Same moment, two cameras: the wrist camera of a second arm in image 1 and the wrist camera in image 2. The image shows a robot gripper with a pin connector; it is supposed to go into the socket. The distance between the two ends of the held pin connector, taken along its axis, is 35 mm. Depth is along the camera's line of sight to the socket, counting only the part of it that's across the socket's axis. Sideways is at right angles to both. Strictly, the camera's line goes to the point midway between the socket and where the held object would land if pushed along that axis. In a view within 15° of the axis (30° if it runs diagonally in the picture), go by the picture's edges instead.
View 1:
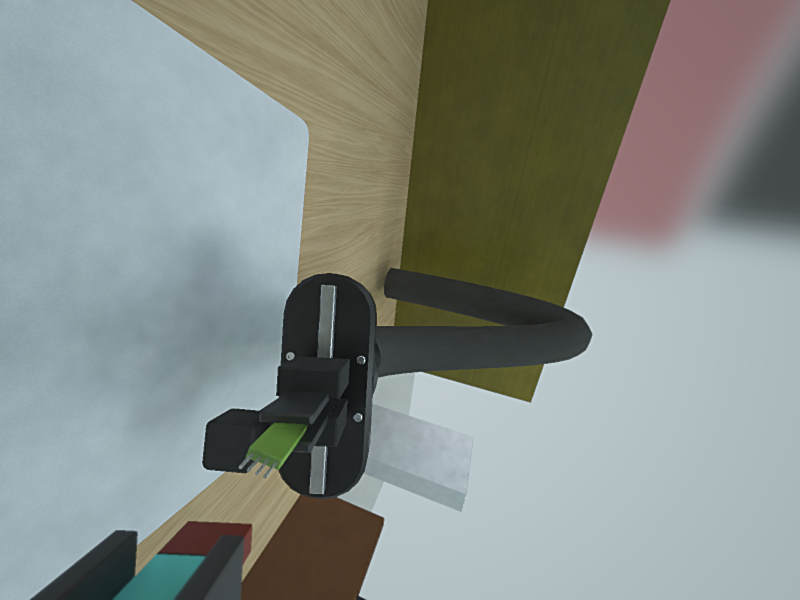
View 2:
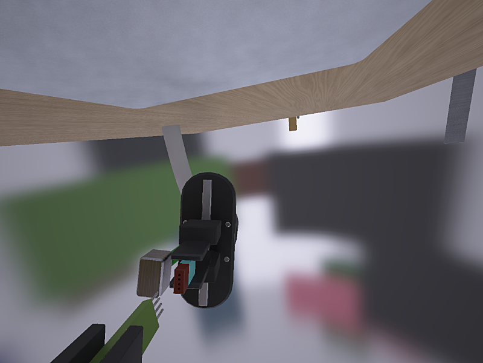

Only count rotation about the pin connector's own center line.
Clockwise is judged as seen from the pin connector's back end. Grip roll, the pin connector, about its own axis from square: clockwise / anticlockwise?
Anticlockwise
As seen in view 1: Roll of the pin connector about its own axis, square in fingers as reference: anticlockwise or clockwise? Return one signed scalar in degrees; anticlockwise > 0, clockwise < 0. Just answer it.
-19
